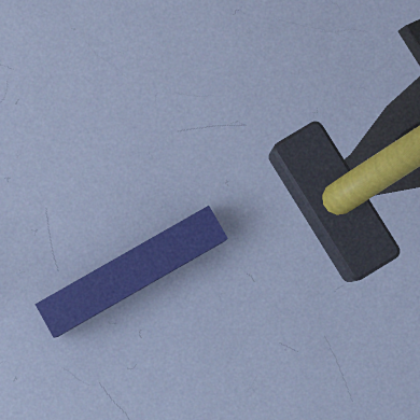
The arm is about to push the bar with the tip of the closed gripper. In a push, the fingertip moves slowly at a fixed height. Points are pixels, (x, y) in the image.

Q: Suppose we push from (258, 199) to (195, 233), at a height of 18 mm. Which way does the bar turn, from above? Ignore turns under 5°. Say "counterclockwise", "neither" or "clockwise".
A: neither
